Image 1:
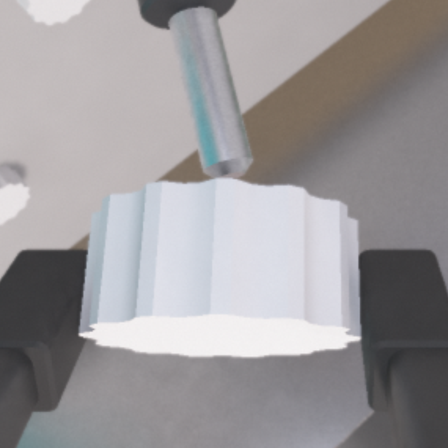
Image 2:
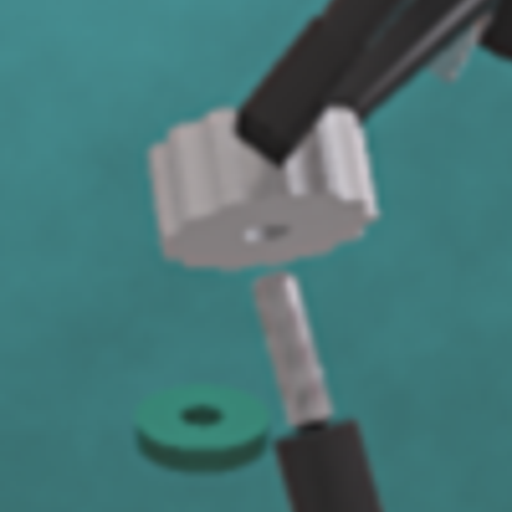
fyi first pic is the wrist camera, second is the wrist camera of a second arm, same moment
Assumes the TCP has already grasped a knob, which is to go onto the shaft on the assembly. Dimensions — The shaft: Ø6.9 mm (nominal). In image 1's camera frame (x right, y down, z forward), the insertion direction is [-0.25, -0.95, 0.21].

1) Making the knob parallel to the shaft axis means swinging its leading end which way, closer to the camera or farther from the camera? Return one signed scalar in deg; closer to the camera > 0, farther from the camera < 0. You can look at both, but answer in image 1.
+9
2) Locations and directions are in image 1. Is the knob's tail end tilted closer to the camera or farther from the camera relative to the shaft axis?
closer
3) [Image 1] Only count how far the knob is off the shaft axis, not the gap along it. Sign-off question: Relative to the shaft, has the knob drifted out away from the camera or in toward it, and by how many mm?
In toward the camera, 1.7 mm
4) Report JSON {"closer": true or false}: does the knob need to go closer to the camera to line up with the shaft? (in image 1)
{"closer": false}
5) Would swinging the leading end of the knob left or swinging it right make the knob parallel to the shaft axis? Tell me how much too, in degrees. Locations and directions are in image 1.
left, 15°
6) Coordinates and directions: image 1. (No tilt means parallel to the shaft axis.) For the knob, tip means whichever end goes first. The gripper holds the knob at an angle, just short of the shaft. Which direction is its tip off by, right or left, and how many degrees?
Right, 15 degrees
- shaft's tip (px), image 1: [230, 176]
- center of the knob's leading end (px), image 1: [226, 223]
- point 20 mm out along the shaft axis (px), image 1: [266, 323]
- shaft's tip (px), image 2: [270, 274]
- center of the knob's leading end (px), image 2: [268, 232]
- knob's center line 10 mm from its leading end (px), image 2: [258, 173]
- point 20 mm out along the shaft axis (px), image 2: [236, 150]
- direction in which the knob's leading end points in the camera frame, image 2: [0.14, 0.96, -0.26]
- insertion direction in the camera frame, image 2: [0.27, 0.96, 0.01]
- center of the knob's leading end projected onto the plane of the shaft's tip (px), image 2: [279, 272]
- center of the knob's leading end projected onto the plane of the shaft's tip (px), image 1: [215, 177]
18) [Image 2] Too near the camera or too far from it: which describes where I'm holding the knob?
Too far from it.
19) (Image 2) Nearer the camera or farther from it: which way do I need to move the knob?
Nearer the camera.
